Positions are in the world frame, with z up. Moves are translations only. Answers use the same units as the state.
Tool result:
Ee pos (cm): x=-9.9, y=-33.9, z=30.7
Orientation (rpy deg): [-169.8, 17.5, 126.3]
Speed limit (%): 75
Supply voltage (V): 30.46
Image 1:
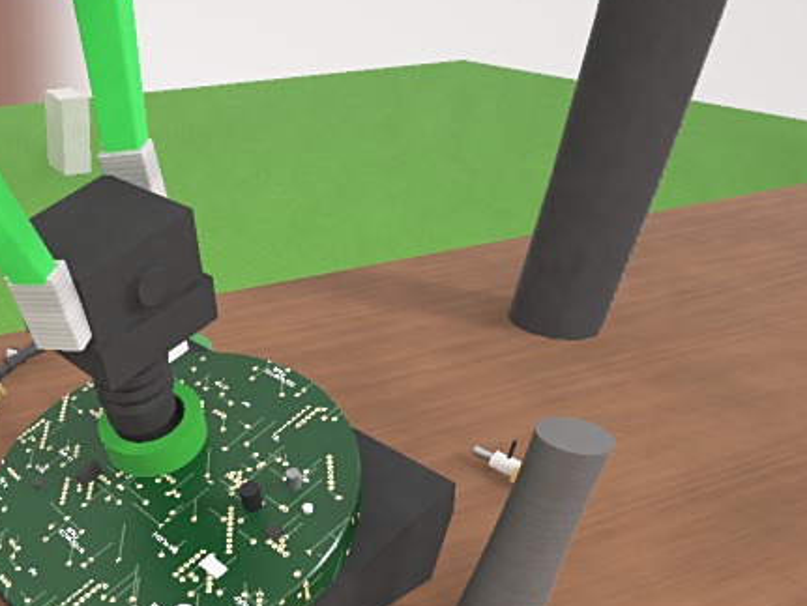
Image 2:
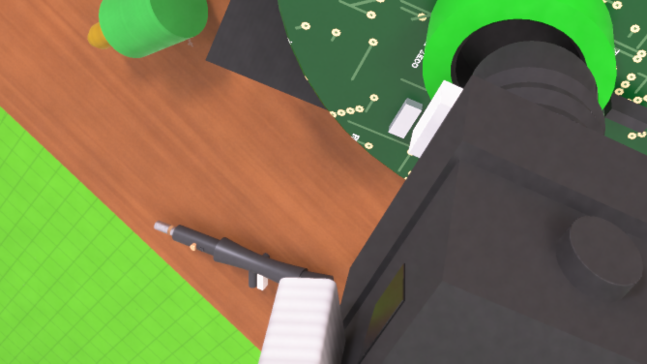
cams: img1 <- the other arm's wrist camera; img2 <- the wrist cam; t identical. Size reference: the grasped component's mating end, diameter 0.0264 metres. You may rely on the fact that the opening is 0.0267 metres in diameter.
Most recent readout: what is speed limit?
75%
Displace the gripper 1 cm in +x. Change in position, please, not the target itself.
x=1.0, y=0.0, z=0.0
